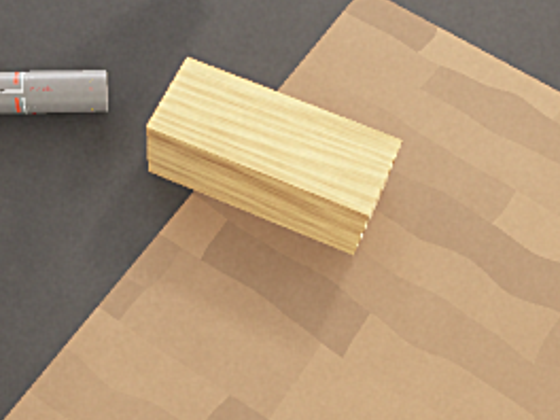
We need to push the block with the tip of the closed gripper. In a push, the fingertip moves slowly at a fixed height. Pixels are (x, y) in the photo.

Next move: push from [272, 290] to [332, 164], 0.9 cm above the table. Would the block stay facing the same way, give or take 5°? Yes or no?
No
